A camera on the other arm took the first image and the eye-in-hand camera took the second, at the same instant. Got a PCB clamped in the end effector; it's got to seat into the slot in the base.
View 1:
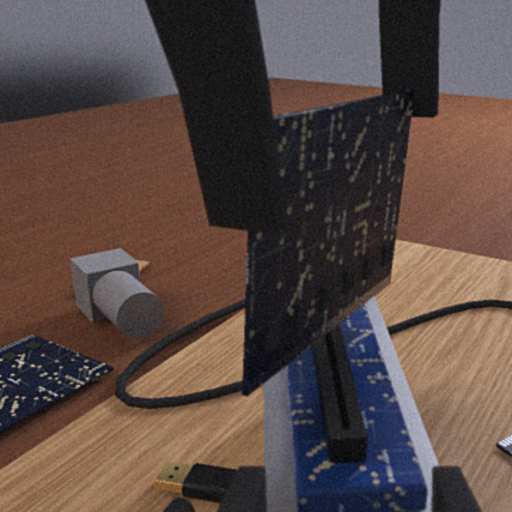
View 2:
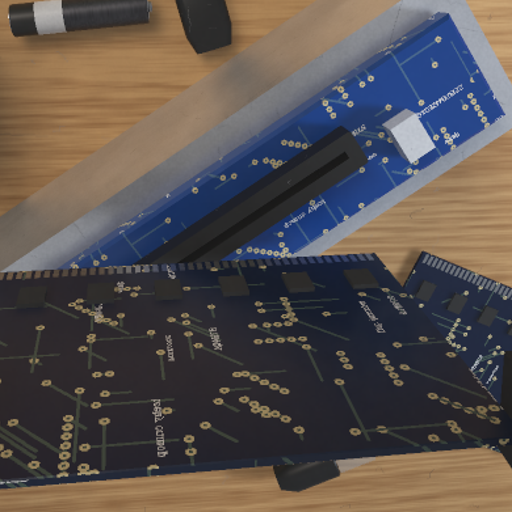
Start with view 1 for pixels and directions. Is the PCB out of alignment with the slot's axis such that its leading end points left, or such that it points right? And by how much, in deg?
3° left
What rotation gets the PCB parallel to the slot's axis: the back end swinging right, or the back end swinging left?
Left
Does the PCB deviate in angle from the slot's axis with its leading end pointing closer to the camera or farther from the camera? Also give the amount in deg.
0°
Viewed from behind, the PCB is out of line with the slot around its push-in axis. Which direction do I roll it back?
Counterclockwise
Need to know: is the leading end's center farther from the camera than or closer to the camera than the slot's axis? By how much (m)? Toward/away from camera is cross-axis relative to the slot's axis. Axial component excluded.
0.0001 m closer
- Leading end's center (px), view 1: [329, 329]
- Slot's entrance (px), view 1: [329, 340]
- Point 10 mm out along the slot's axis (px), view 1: [329, 310]
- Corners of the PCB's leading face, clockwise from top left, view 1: [246, 391], [383, 284], [387, 286], [252, 393]
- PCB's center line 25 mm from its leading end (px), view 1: [336, 250]
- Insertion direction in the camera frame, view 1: [-0.02, 0.91, 0.40]
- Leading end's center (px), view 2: [191, 265]
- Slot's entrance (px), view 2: [190, 258]
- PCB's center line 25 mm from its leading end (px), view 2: [204, 320]
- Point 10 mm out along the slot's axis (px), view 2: [193, 275]
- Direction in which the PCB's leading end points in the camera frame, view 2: [-0.12, -0.30, 0.95]
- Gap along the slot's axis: 0.0038 m
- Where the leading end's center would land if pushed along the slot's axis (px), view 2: [190, 258]
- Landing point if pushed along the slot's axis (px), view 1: [329, 341]
